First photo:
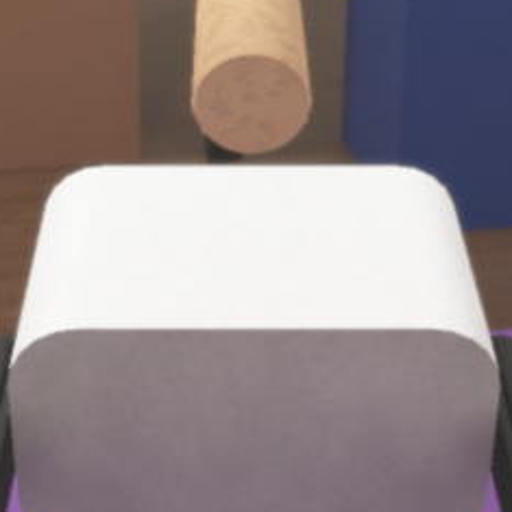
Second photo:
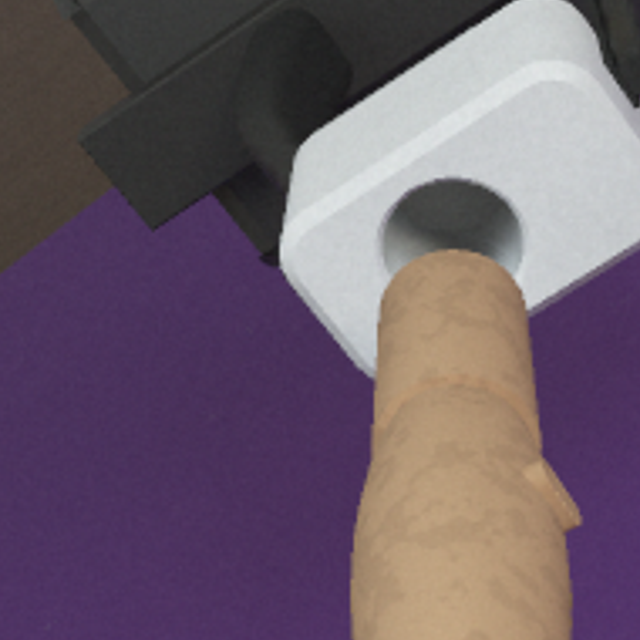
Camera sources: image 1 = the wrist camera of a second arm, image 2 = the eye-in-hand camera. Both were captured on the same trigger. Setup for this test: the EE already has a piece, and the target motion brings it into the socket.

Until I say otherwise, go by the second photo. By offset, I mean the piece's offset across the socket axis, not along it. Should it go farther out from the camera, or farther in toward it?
Farther out from the camera, 4.0 mm.
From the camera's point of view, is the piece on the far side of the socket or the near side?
The near side
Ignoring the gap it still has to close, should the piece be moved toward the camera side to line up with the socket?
No
